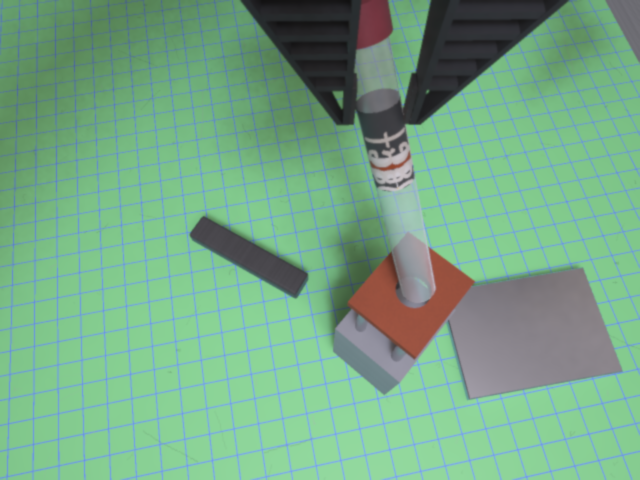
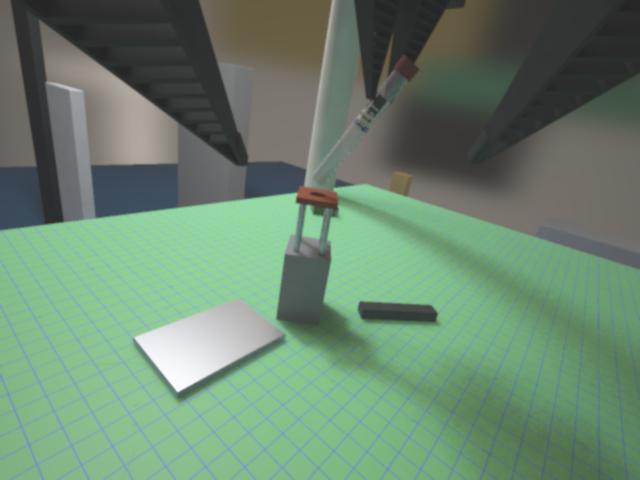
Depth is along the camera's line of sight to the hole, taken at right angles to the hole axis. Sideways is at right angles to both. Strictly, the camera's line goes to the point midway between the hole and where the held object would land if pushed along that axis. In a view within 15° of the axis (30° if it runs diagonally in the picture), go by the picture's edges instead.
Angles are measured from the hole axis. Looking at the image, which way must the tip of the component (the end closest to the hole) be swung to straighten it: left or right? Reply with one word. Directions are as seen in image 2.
right
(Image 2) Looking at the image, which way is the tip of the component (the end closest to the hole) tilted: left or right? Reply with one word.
left
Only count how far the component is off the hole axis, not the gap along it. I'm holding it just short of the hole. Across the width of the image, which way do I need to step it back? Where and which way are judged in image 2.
To the right.
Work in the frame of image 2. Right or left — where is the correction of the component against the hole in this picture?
Right
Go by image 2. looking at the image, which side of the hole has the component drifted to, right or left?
left
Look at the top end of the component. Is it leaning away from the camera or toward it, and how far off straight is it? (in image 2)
Toward the camera, 9.4 degrees
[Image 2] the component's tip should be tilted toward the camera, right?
yes
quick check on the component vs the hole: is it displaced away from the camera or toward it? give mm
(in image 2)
away from the camera, 2 mm
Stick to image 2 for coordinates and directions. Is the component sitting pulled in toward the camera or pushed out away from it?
Pushed out away from the camera, 2 mm.
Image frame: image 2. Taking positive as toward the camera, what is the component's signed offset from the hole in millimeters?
-2 mm
